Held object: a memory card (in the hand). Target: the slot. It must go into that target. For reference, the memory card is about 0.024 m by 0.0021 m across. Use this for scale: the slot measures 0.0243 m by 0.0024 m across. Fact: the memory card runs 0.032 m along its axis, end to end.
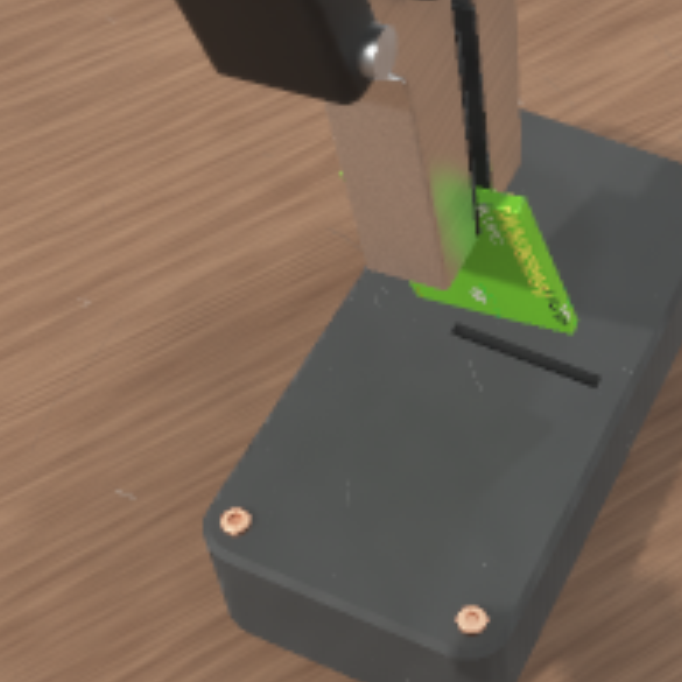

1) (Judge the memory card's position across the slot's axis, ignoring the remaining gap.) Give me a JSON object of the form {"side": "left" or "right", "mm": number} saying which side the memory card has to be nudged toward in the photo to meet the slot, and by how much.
{"side": "right", "mm": 4}

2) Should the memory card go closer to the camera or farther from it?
Farther

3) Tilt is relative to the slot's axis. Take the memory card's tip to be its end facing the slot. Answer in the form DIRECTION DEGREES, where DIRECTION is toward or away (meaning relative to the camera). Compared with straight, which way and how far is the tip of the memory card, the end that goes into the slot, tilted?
away 12

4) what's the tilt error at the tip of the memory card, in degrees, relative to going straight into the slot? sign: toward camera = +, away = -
-12°

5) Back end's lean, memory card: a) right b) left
b

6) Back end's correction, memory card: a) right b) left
a
